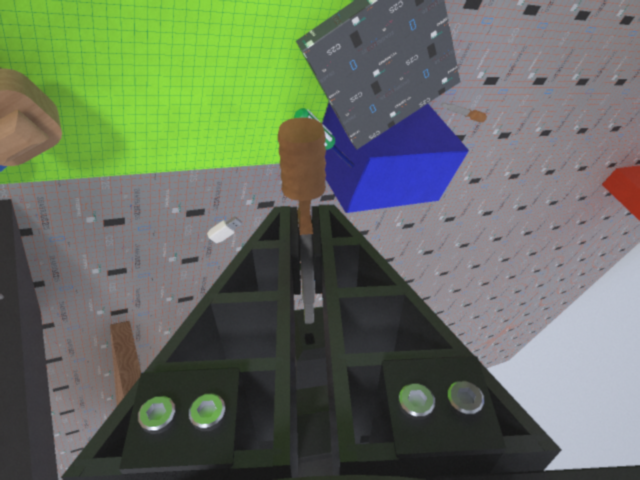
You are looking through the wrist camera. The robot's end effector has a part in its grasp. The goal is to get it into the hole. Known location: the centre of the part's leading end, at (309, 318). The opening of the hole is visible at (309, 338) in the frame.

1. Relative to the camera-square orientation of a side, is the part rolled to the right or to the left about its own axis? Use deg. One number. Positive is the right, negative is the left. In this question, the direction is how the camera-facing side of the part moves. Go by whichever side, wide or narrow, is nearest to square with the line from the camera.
3

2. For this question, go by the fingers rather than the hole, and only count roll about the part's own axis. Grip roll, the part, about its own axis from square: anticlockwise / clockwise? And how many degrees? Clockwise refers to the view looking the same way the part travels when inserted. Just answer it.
anticlockwise, 3°

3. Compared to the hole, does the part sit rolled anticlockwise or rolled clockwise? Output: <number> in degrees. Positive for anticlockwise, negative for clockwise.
-5

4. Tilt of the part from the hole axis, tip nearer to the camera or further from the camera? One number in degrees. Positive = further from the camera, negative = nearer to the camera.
0

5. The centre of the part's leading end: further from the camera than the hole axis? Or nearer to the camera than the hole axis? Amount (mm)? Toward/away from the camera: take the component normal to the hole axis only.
further, 2.0 mm

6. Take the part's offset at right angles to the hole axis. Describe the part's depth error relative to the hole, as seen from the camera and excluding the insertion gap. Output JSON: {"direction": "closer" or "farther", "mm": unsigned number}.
{"direction": "farther", "mm": 2.0}

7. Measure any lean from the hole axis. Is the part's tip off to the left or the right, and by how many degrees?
The right, 3°

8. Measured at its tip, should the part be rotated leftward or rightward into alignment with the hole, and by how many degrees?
Leftward, 3°

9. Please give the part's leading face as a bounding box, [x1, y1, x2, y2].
[304, 312, 314, 324]

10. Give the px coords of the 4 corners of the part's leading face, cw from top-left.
(304, 313), (313, 312), (314, 323), (305, 324)

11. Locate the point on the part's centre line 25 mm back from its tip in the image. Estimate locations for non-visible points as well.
(306, 267)

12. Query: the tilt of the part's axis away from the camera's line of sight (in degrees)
35°

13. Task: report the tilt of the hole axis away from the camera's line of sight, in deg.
33°

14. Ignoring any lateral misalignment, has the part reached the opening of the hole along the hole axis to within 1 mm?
no

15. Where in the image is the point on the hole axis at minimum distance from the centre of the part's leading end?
(310, 323)

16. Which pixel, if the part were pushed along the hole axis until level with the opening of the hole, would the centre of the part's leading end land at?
(308, 333)
